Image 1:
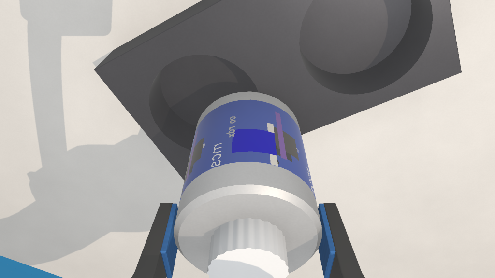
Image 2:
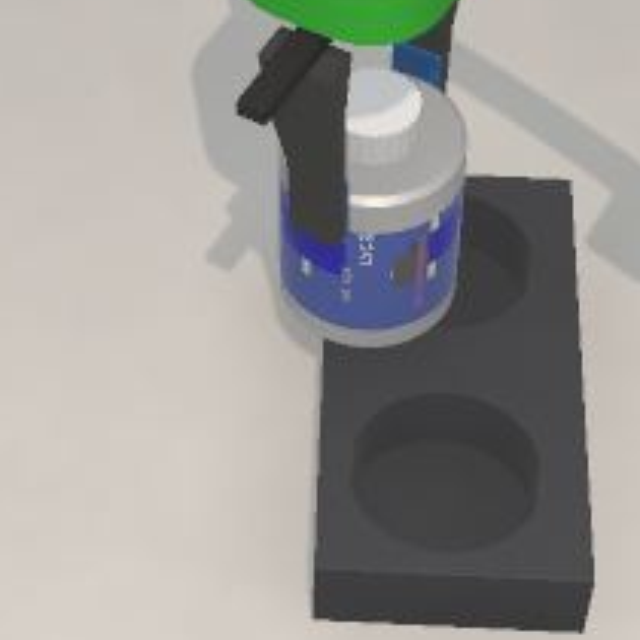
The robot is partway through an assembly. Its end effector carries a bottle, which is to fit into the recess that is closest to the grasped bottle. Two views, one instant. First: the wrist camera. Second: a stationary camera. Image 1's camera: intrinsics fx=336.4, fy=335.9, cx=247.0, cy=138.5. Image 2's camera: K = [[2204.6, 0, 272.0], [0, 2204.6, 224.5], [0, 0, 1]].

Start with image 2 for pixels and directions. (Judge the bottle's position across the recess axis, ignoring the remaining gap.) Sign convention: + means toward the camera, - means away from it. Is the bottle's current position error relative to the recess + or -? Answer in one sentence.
The error is +.
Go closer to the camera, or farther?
Farther.
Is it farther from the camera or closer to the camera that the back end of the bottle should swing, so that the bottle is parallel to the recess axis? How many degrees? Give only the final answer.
farther, 1 deg
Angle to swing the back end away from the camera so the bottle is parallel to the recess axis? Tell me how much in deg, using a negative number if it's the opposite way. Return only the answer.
1
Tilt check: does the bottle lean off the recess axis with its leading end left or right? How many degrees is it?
right, 1 deg
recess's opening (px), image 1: (205, 108)
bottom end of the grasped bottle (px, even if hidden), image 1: (247, 135)
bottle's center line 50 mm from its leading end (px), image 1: (247, 206)
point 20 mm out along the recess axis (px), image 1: (199, 130)
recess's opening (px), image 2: (443, 258)
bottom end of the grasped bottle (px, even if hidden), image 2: (367, 282)
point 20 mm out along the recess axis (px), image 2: (448, 215)
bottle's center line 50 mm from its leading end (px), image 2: (371, 172)
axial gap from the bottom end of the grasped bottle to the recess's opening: 0.9 mm
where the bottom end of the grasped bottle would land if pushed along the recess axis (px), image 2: (367, 283)
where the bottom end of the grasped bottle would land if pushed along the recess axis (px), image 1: (247, 134)
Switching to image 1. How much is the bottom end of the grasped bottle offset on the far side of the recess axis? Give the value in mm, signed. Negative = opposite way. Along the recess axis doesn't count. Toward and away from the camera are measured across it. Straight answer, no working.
12.2
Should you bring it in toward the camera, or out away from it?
In toward the camera
